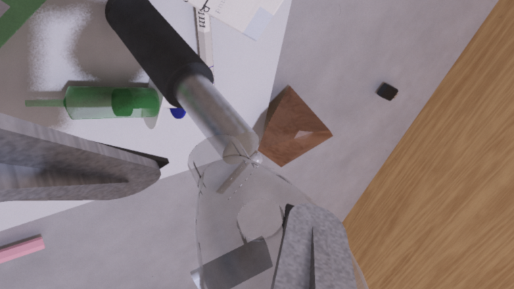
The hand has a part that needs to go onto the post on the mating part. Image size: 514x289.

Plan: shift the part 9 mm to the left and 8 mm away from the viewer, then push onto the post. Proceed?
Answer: Not yet. That move goes the wrong way. Swing the part's back end 6° to the right and 7° away from the viewer, pivoting on its leading end. Shift the part 9 mm to the right and 8 mm away from the viewer. Then slide it straight on.
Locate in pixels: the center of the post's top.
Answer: [241, 148]
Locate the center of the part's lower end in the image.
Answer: [215, 156]
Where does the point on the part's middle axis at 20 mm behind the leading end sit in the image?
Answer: [238, 198]
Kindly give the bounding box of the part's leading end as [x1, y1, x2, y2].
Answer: [187, 134, 241, 177]
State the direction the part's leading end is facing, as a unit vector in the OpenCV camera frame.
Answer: [-0.45, -0.65, 0.61]
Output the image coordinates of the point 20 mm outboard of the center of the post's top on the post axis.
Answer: [272, 186]
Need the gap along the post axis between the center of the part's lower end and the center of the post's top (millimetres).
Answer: 2
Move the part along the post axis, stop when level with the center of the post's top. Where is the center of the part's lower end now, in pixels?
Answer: [212, 153]
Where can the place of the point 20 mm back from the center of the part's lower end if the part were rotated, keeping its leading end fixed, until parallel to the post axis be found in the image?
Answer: [247, 198]
